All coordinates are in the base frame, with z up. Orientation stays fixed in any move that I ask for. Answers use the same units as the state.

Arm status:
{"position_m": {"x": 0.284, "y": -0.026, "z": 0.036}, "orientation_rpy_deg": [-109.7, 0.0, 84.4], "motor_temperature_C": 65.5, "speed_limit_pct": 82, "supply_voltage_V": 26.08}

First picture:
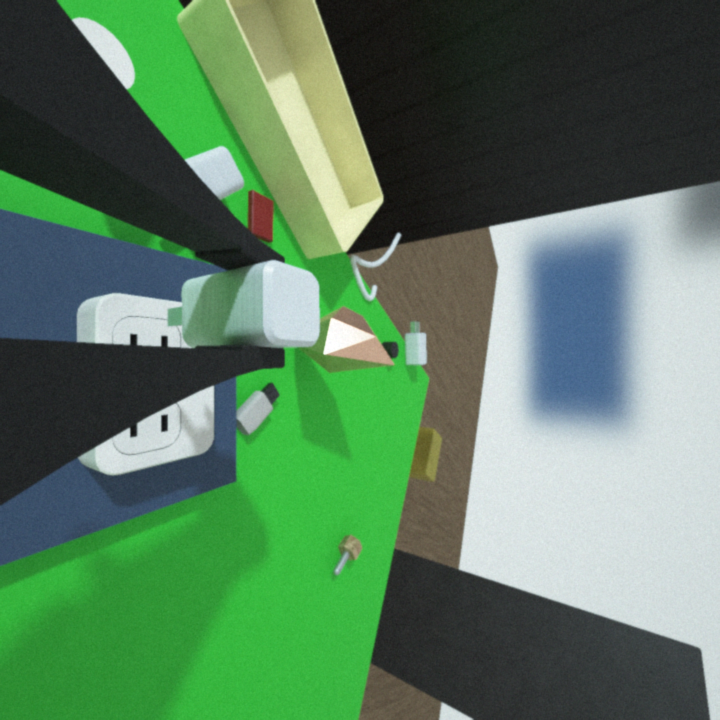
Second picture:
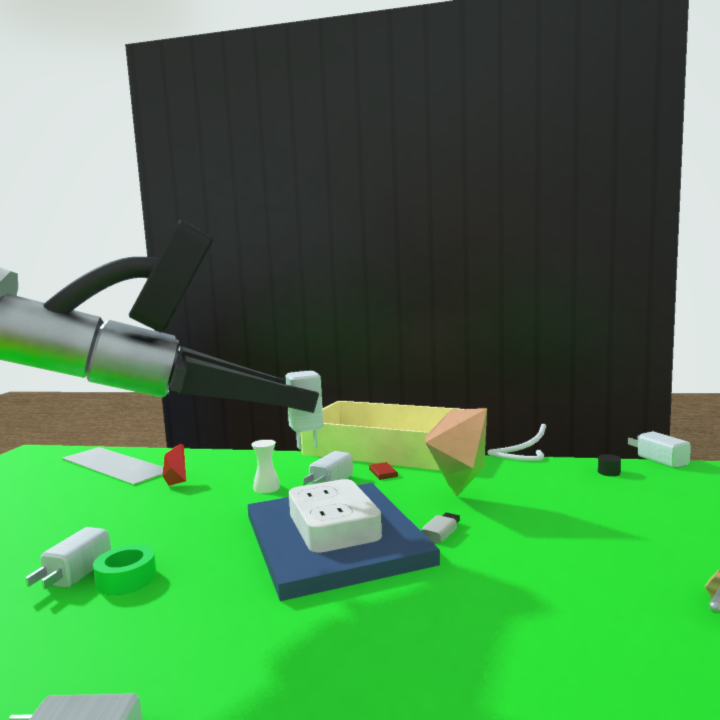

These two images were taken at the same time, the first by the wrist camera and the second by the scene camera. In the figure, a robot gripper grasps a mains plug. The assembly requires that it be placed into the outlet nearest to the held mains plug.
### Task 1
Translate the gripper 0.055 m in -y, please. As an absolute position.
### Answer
{"x": 0.284, "y": -0.081, "z": 0.036}
